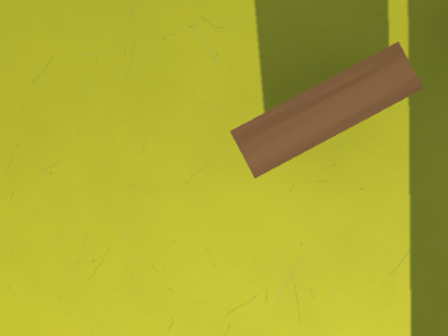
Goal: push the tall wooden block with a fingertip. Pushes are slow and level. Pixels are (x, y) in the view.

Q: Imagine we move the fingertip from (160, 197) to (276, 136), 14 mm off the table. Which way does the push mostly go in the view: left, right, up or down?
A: right

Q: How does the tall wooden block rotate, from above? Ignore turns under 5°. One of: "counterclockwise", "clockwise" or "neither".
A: neither
